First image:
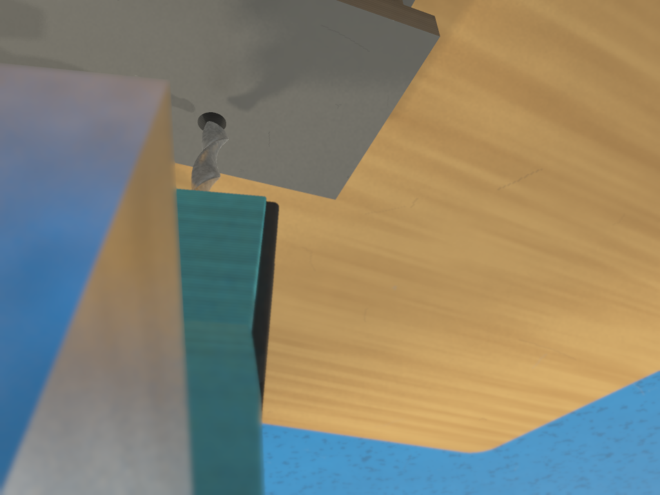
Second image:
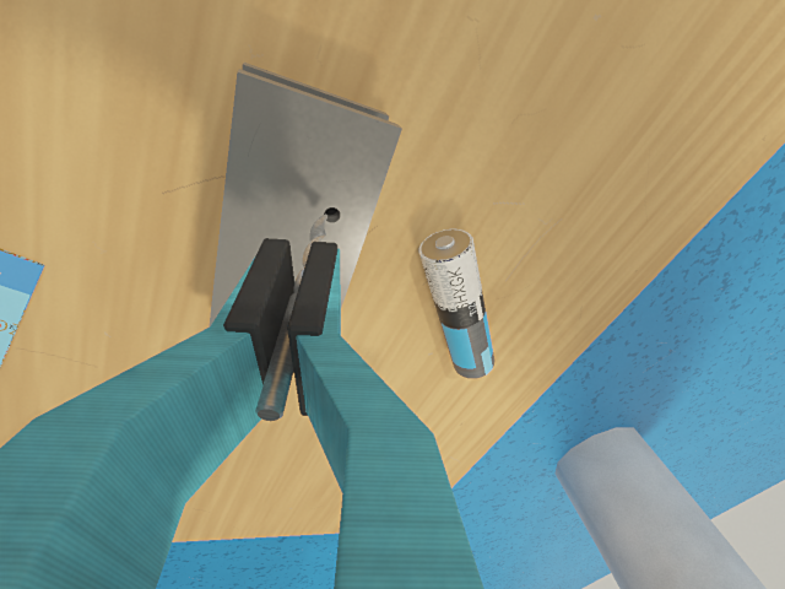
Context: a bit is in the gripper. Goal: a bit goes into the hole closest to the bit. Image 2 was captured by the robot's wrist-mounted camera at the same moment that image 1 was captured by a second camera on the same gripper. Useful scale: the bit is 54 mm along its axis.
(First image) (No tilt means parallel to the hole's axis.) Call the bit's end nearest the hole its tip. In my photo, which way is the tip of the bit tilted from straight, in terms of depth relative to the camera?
Away from the camera
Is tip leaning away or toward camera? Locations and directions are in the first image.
away
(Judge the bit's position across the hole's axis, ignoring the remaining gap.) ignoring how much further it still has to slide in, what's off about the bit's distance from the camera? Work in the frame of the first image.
it's too close
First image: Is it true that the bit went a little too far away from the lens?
No
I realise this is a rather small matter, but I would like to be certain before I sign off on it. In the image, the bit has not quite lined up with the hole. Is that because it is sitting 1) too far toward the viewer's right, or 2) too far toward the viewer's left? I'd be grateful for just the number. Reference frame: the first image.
1
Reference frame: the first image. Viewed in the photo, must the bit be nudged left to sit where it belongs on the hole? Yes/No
Yes
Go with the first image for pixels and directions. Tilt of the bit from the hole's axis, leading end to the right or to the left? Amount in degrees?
5 degrees right
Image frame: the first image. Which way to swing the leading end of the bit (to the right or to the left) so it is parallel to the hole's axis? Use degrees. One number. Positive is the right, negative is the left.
-5
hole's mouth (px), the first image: x=212, y=123
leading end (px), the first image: x=217, y=130
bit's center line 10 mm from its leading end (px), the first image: x=207, y=167
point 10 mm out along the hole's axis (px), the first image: x=208, y=170
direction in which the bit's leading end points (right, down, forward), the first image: [-0.01, -0.65, 0.76]
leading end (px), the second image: x=322, y=219
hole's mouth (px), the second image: x=332, y=215
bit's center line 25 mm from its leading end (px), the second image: x=305, y=282
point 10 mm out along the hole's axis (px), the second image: x=336, y=232
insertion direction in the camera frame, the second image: [-0.23, -0.59, 0.77]
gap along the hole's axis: 4.7 mm
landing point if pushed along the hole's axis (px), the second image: x=320, y=211
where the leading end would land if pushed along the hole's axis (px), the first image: x=218, y=108
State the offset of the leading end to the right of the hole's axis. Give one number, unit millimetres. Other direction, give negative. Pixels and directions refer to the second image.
-2.8
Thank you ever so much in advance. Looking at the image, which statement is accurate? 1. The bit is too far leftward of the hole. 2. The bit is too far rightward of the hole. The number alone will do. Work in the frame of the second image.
1
